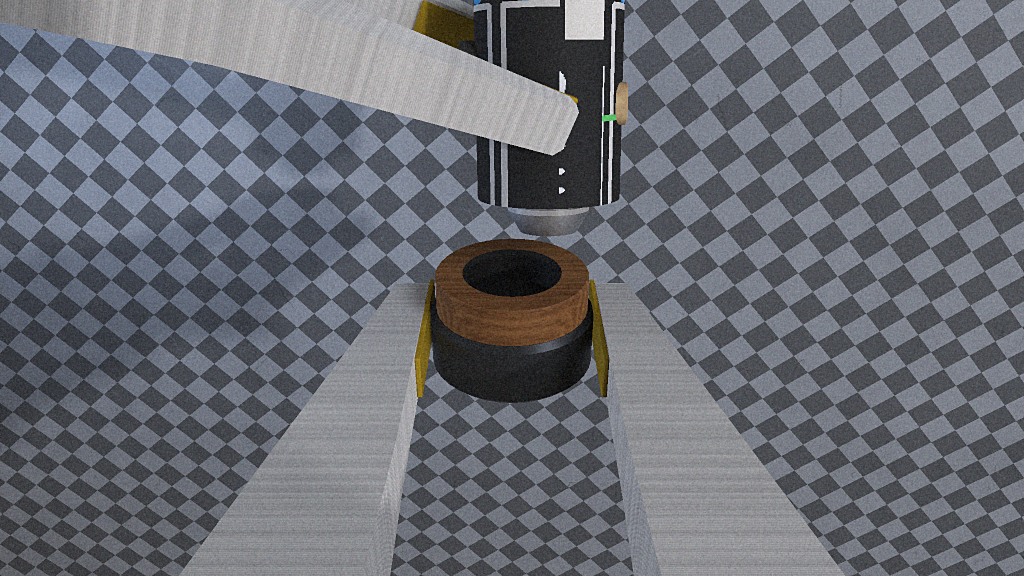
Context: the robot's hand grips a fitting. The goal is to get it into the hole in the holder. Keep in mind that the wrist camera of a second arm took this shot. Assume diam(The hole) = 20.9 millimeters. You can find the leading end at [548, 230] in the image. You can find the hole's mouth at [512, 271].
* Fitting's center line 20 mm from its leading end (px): [548, 142]
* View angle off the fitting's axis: 78 degrees
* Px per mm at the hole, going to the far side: 2.1
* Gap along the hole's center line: 9 mm
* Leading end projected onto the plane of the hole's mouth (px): [547, 263]
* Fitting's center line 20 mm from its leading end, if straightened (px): [550, 146]
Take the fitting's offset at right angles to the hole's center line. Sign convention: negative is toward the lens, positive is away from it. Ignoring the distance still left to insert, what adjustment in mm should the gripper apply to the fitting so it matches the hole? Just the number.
-4
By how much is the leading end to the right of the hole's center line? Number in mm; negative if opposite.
8
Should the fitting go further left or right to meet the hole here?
left
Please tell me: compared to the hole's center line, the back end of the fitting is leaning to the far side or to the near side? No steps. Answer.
Far side
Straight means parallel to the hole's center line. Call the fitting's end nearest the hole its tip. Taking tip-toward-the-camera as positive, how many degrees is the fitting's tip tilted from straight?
14 degrees
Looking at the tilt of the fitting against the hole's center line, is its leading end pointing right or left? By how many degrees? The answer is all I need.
1 degree right
